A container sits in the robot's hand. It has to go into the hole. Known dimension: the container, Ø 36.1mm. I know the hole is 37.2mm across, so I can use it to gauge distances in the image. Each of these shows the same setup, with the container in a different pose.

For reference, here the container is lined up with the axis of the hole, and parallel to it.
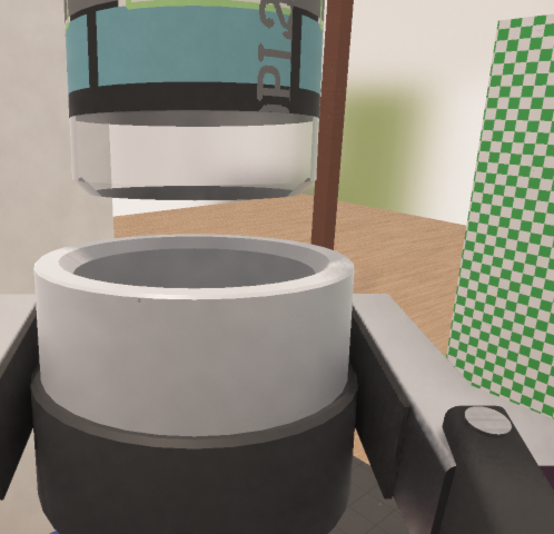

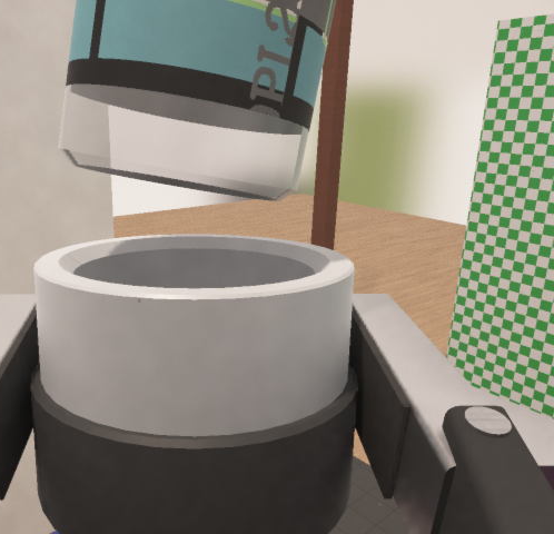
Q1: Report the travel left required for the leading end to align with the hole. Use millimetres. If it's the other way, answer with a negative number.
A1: -2.6
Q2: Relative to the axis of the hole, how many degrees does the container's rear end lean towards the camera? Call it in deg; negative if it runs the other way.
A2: -1
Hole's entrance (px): (194, 256)
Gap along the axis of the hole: 11.4 mm

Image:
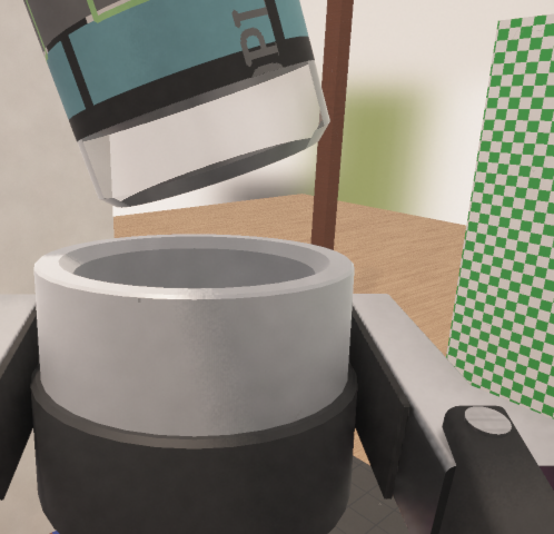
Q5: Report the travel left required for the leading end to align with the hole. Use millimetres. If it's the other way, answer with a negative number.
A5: 3.2
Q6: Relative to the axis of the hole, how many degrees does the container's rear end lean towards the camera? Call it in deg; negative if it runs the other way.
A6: 3
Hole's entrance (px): (194, 256)
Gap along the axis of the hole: 13.0 mm

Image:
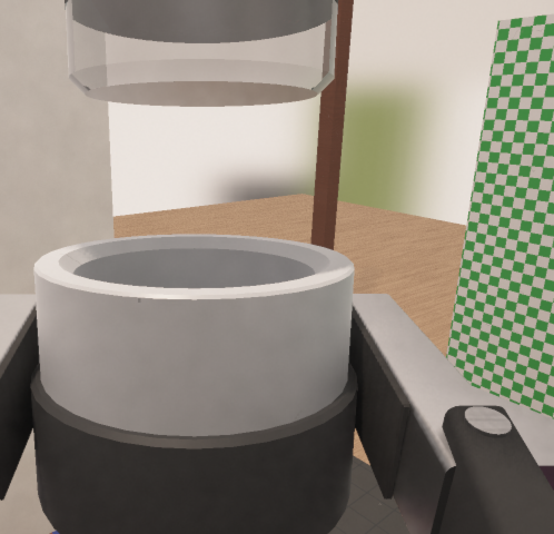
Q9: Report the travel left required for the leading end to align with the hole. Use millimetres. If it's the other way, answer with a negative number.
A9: 1.0
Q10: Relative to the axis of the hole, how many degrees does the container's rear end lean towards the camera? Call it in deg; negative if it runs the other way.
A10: 0
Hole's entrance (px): (194, 256)
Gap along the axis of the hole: 23.5 mm

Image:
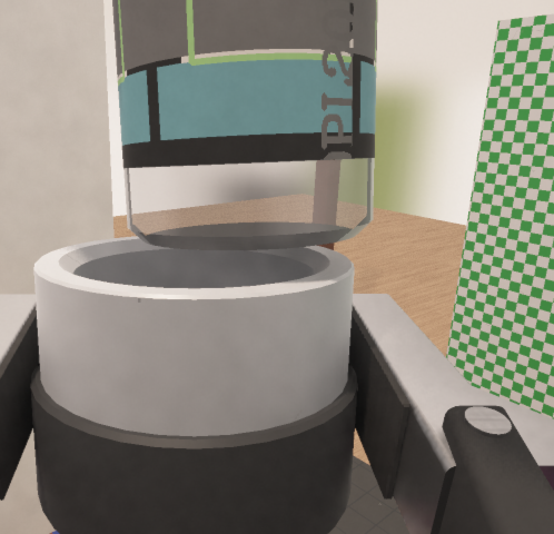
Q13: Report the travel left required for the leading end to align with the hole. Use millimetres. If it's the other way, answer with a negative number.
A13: 8.2
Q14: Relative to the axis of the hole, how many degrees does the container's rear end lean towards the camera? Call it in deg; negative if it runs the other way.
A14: -1
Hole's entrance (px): (194, 256)
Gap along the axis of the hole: 3.8 mm

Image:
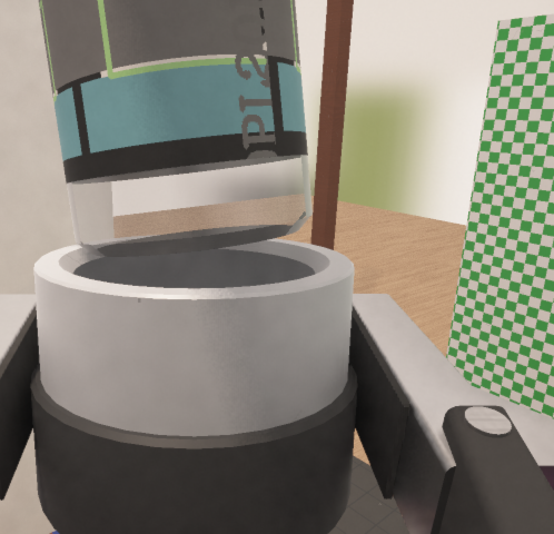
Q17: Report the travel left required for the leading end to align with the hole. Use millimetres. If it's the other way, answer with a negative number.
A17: 0.1
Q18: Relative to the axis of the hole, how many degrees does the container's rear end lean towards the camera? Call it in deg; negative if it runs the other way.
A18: -3
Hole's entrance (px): (194, 256)
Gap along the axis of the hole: 2.7 mm

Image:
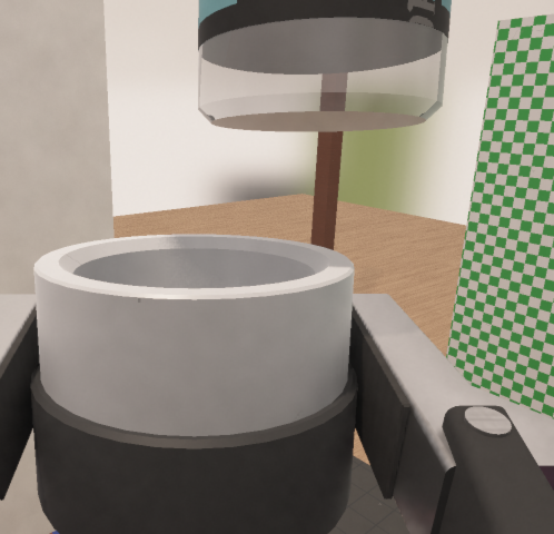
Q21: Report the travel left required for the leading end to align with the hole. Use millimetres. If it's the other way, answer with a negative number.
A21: 18.0
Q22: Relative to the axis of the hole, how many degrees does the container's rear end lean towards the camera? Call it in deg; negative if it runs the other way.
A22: -2
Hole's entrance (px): (194, 256)
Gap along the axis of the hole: 20.3 mm
